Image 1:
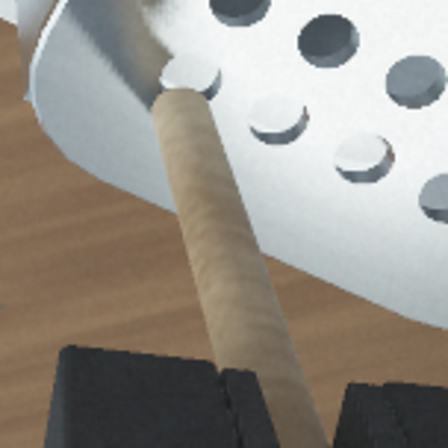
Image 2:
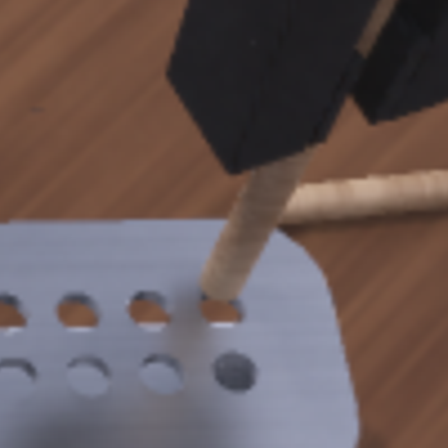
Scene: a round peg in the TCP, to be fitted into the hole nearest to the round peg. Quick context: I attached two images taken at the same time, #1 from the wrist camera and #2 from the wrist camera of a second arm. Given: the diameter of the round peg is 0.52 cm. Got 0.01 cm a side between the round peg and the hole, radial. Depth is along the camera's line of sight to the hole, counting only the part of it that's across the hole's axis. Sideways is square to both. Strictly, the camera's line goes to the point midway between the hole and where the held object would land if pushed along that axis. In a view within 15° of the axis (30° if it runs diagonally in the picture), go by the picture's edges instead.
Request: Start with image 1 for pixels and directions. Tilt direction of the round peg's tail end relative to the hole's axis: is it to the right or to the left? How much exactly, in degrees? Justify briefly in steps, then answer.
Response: Tip at [180, 112]
30 mm back along its center line: [258, 363]
If it were straight, that would be at [258, 363]
The difference has a component of 0.0 px to the right
At about 15.5 px/mm, that's 0.0 / 15.5 = 0.0 mm
Its tail end leans asin(0.0 / 30) = 0° that way
Answer: 0°
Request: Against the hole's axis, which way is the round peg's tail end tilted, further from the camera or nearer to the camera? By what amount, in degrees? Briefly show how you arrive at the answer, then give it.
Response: Tip at [180, 112]
30 mm back along its center line: [258, 363]
If it were straight, that would be at [258, 363]
The difference has a component of 0.0 px nearer to the camera
At about 12.9 px/mm, that's 0.0 / 12.9 = 0.0 mm
Its tail end leans asin(0.0 / 30) = 0° that way
Answer: 0°
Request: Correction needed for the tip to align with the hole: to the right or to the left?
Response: right
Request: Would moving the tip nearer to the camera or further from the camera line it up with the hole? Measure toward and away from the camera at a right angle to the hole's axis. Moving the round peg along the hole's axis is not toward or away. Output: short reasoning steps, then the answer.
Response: Image 1: tip at [180, 112], hole at [191, 79]
Image 2: tip at [220, 283], hole at [222, 308]
Let g be the gap along the axis, d the offset away from image 1's camera, and s the offset to the right in image 1
s ≈ -1.8 mm
In image 1 it looks 2.4 mm out along the axis: 0.52 g + 0.85 d + 0.01 s = 2.4
In image 2 it looks -1.6 mm across the axis (right is positive): -0.98 d - 0.22 s = -1.6
Solving: g = 1.3 mm, d = 2.0 mm
Answer: nearer
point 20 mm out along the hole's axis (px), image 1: [239, 221]
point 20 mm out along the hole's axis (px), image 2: [272, 214]
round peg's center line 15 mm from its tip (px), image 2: [257, 212]
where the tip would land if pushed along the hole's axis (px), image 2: [217, 289]
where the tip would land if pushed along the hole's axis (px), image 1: [178, 104]
